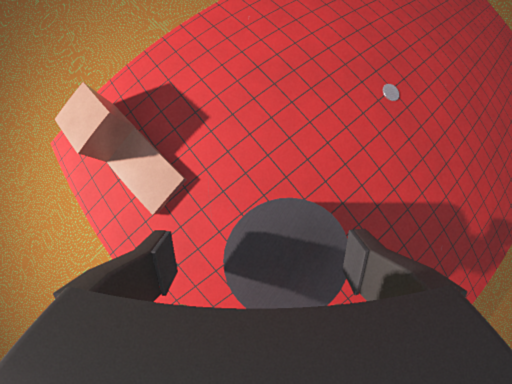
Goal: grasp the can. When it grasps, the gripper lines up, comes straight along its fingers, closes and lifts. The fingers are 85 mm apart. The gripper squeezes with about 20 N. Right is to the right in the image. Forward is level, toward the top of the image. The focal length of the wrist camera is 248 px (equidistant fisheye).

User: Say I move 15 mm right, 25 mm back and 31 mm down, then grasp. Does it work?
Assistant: Yes
